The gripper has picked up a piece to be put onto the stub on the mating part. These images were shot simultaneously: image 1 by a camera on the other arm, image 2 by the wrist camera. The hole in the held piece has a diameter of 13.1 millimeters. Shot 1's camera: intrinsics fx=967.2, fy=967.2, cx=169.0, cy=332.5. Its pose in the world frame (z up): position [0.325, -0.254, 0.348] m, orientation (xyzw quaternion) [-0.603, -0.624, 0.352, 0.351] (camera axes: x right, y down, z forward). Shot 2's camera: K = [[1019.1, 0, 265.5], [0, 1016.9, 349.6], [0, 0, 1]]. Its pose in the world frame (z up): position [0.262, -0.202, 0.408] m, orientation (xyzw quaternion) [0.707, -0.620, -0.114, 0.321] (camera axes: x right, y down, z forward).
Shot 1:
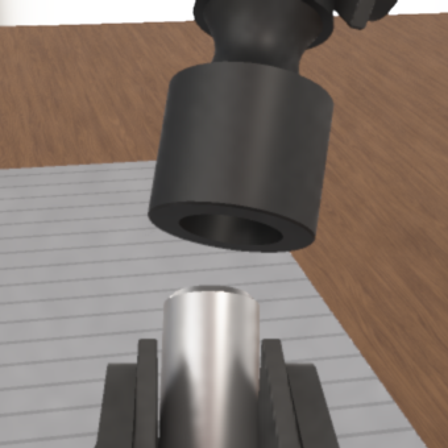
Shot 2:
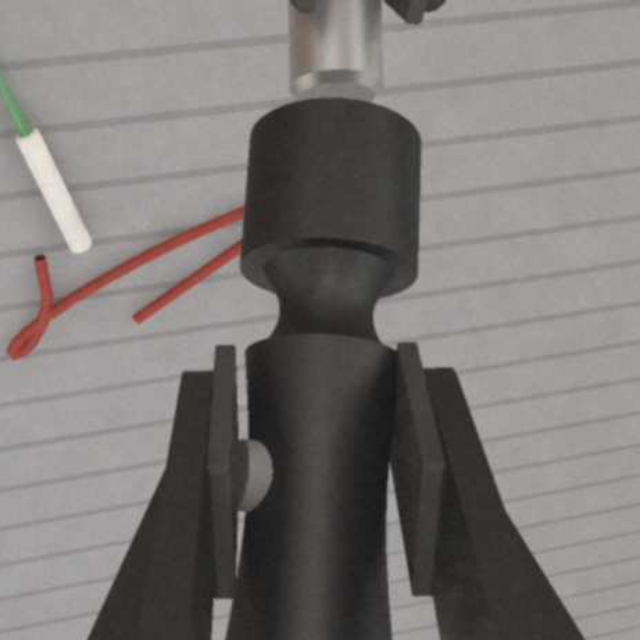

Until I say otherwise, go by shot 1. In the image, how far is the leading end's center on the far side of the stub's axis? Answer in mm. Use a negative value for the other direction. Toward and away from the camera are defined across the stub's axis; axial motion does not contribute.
-4.0
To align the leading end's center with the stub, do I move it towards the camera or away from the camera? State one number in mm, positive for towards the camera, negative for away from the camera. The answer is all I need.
-4.0
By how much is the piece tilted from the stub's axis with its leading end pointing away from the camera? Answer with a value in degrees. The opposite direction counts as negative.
7
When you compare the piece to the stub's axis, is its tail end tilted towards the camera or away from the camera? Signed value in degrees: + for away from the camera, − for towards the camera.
-7
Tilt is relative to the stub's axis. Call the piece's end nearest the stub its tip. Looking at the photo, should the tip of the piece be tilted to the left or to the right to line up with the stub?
To the right.
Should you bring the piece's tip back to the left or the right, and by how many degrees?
The right, 7°
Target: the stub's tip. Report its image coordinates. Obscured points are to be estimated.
[211, 297]
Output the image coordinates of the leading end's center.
[230, 230]
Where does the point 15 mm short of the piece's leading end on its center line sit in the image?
[247, 116]
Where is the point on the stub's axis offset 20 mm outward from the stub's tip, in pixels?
[215, 153]
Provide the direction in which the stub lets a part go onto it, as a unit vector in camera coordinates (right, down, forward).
[-0.03, 0.96, -0.27]
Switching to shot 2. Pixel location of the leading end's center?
[335, 141]
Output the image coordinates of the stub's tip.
[336, 97]
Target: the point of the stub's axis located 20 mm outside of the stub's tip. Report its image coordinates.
[340, 248]
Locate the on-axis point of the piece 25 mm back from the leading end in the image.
[325, 333]
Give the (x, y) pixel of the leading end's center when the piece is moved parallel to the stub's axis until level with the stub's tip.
[333, 83]
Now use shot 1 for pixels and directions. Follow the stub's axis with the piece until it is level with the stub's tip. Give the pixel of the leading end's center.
[229, 287]
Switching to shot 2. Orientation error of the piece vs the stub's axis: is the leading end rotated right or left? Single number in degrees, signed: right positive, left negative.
4
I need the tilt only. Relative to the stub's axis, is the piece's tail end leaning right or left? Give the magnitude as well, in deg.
4 deg left
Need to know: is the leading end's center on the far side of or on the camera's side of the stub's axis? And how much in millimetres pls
4.6 mm to the camera's side
